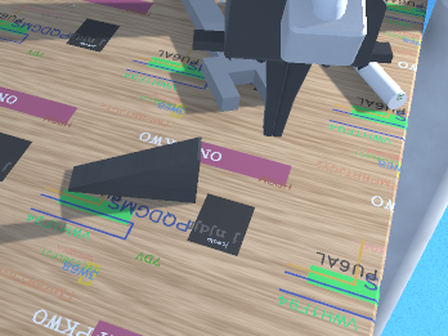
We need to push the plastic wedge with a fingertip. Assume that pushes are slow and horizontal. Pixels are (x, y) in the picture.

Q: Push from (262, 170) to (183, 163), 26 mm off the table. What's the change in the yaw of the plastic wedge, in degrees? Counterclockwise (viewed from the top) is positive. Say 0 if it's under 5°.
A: 0

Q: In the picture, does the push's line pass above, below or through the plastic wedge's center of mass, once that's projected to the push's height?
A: Through it

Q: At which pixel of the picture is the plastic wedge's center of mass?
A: (151, 173)

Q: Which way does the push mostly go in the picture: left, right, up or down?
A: left
